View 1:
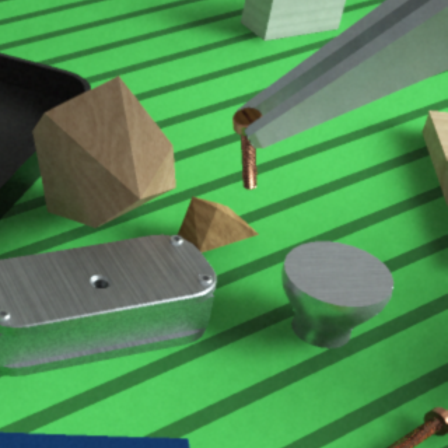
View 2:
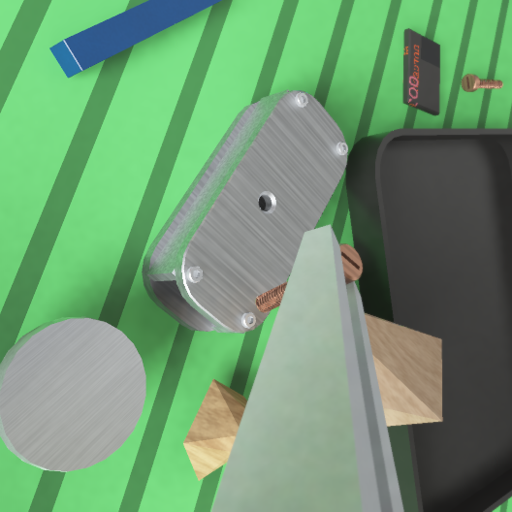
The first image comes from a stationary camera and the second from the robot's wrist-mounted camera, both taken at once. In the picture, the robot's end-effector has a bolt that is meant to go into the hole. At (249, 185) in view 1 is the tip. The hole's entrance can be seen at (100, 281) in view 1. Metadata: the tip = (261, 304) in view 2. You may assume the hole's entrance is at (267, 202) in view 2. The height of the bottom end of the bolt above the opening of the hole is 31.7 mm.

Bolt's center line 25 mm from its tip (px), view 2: (347, 262)
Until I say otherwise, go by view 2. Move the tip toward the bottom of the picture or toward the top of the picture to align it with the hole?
Up
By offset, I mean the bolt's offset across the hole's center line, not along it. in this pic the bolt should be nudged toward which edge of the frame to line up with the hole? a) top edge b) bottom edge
a
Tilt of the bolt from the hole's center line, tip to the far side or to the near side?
Near side
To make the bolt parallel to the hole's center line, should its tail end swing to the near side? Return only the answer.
Yes
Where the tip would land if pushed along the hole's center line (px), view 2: (178, 305)
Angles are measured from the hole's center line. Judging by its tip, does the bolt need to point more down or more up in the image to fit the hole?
up
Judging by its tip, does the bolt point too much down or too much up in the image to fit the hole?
down
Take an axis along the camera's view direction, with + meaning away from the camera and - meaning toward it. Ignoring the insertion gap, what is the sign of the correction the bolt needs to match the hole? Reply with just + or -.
+
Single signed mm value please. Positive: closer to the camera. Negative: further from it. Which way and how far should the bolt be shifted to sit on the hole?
-31
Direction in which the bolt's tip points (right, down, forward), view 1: [0.22, 0.59, 0.78]
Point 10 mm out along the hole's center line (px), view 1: (104, 254)
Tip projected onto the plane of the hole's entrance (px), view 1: (229, 274)
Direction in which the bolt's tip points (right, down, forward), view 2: [-0.73, 0.37, 0.58]
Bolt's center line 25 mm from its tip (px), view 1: (247, 118)
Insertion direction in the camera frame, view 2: [-0.72, 0.06, 0.69]
